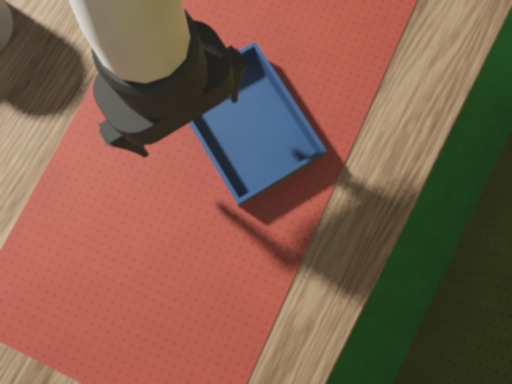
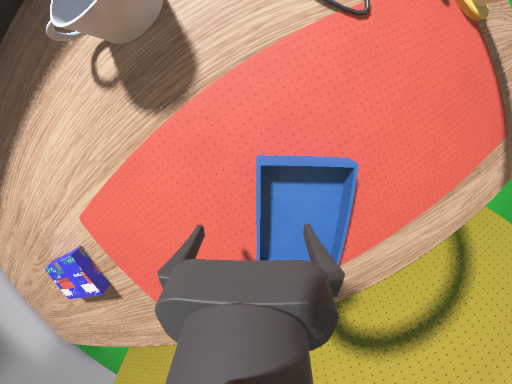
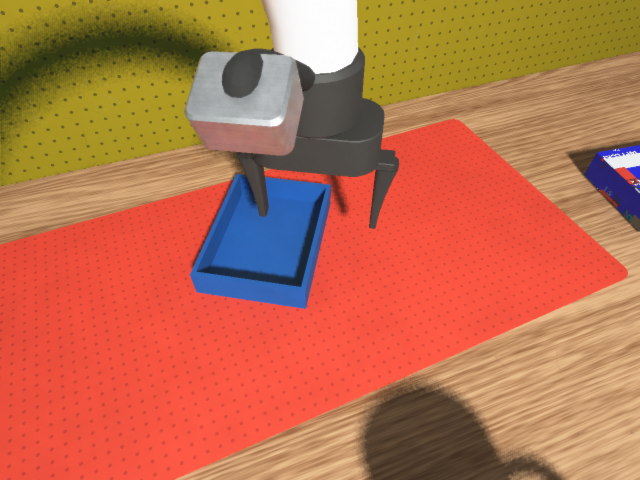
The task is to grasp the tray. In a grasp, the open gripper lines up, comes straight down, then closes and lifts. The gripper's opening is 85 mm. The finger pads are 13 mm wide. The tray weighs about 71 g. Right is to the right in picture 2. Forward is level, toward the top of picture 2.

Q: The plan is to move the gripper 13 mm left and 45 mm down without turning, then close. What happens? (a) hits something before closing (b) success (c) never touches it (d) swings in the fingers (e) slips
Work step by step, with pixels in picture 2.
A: Open fingertips: [202, 207] and [283, 206]
Their height above the table: 14 mm
Way in: clear.
The fingers overlap it by 12 mm from their tips.
Width at the pads: 4 mm
Once gripped, the pads press on it head-on.
Weight: about 71 g
Center of mass: [301, 216], 49 mm horizontally from the middle of where it's gripped
The pads can hold that.
Answer: b

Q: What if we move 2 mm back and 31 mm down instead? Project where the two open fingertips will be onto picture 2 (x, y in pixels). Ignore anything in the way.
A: [212, 215] and [298, 214]

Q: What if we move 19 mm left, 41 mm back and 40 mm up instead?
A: [179, 294] and [281, 299]

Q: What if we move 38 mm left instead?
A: [165, 228] and [258, 229]

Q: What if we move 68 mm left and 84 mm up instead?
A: [86, 285] and [199, 308]

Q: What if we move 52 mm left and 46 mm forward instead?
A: [142, 179] and [240, 176]

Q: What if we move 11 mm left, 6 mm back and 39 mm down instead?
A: [203, 215] and [285, 215]

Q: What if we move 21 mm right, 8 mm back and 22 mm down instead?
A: [231, 226] and [320, 225]
